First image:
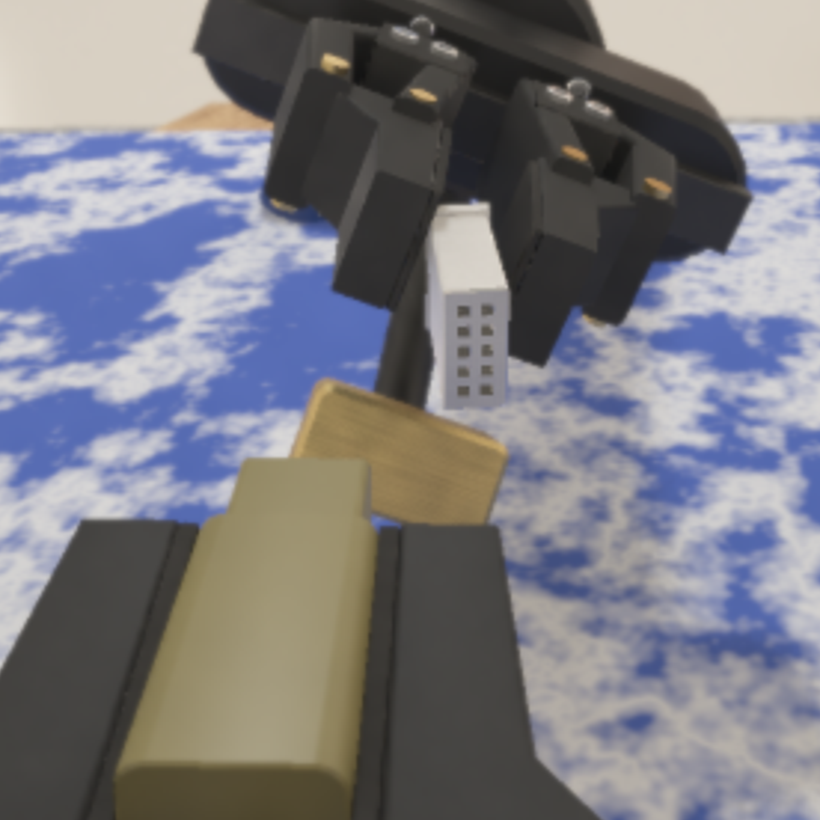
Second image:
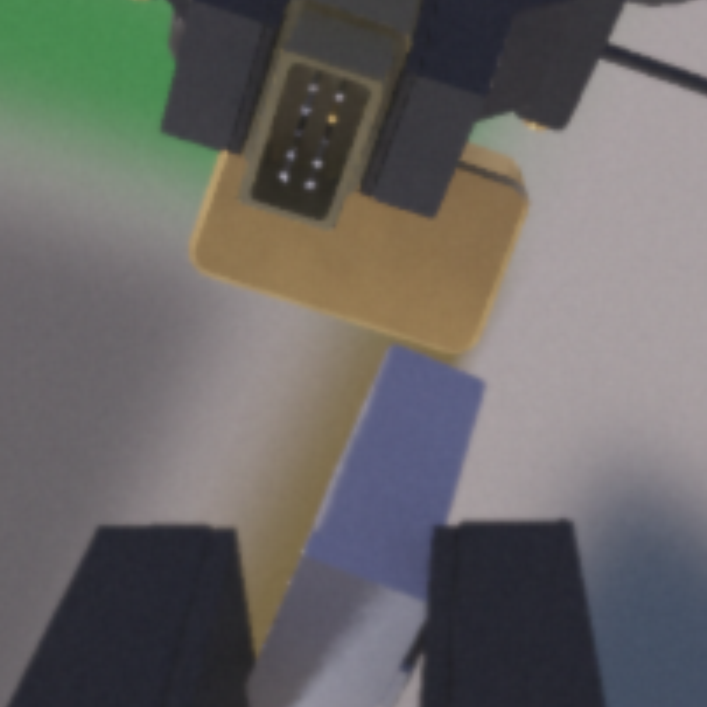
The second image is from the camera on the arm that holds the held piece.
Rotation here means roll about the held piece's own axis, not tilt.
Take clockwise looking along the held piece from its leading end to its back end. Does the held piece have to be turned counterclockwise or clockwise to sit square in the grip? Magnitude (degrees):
clockwise, 21°
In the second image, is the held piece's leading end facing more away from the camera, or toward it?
away
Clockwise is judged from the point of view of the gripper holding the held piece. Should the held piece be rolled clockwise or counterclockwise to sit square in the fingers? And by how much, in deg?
counterclockwise, 21°
